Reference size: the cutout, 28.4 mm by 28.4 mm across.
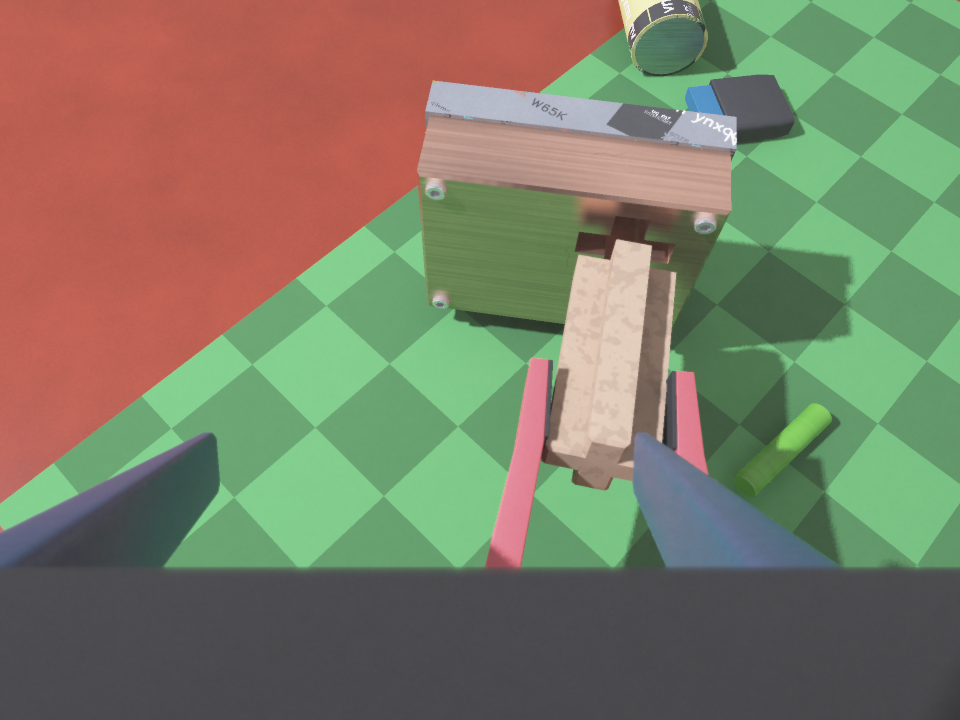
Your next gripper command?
Tilt the gripped peg's tail end 3 deg to the right and 5 deg further from the camera, pivoting on its tip. Shift the gripped peg 1 mm further from the camera. Then guide it straight in.

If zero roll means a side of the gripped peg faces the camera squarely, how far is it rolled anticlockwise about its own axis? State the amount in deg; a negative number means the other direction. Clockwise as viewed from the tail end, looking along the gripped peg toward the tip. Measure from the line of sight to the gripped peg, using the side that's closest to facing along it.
-7

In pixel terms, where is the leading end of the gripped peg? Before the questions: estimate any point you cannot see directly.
(624, 271)

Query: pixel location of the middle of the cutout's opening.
(624, 247)

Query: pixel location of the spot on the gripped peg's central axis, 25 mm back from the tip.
(614, 341)

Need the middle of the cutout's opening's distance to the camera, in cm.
23.5 cm

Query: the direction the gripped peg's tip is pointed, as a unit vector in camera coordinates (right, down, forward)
[0.20, -0.83, 0.52]

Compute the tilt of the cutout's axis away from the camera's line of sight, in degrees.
53

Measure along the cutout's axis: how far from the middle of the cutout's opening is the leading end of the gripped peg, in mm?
9 mm

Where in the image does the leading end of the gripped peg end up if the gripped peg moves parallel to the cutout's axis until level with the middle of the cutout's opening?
(625, 246)

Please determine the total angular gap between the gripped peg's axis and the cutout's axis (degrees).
5

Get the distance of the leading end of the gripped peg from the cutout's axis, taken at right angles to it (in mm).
1
